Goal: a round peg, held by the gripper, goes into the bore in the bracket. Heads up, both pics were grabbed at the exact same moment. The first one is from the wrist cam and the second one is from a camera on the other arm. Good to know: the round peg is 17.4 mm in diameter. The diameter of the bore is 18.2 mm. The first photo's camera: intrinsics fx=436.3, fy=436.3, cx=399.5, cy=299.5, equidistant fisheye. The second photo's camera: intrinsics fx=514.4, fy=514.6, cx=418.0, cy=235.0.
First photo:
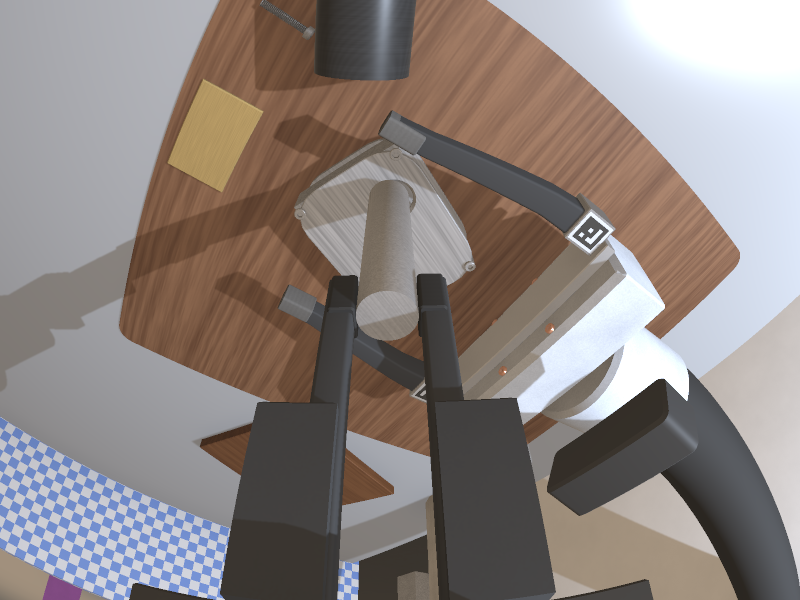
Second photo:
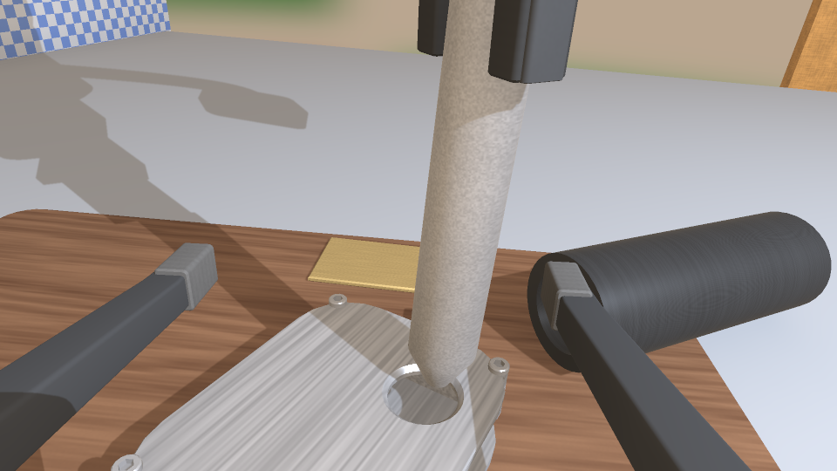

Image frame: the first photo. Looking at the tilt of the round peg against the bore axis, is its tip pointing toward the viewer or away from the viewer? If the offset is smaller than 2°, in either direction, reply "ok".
away
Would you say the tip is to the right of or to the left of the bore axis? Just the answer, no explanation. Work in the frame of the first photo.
left
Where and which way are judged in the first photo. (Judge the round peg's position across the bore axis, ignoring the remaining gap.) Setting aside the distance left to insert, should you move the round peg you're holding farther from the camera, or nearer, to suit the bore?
Farther
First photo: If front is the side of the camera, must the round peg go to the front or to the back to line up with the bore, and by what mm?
To the back, 5 mm.
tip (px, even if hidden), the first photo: [389, 189]
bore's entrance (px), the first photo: [393, 199]
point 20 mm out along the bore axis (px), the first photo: [393, 220]
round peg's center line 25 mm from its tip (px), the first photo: [388, 211]
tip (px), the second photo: [437, 379]
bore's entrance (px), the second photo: [423, 392]
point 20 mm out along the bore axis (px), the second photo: [428, 329]
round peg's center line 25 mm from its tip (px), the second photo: [449, 299]
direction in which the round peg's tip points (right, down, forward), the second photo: [-0.10, 0.89, 0.45]
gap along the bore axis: 0 mm
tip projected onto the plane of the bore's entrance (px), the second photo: [437, 380]
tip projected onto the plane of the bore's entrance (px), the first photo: [389, 189]
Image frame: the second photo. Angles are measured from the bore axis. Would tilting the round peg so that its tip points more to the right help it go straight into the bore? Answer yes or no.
yes
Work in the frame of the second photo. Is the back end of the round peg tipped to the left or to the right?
right
